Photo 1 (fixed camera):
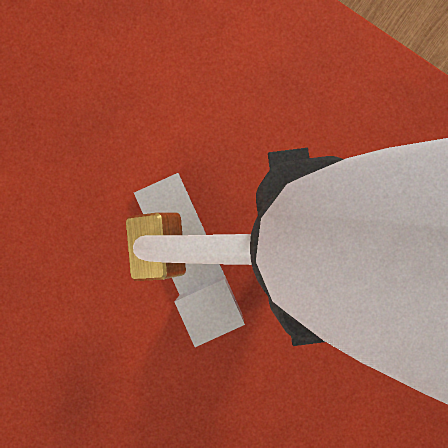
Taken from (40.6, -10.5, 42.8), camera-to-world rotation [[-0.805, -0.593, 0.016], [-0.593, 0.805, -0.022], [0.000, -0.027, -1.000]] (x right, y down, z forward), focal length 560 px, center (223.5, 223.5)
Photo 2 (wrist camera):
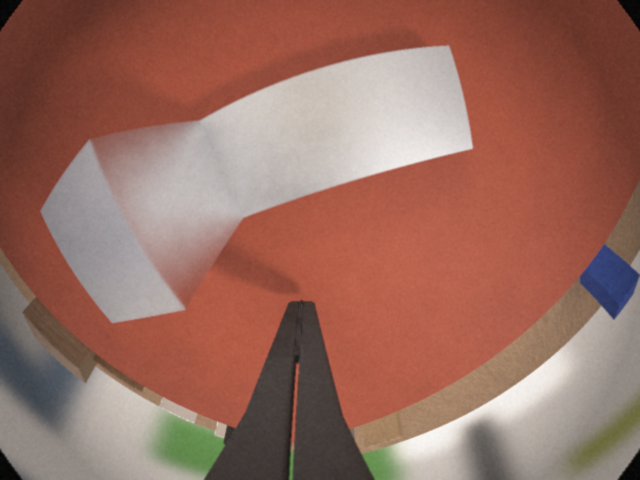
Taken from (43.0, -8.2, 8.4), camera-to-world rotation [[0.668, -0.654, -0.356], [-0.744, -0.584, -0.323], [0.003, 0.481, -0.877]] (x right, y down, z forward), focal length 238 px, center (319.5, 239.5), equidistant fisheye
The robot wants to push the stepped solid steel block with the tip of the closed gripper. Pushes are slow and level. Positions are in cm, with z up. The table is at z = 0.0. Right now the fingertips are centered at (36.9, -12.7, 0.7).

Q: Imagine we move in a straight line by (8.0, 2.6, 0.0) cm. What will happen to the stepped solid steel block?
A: It slides, and turns counterclockwise by about 15° (seen from above).
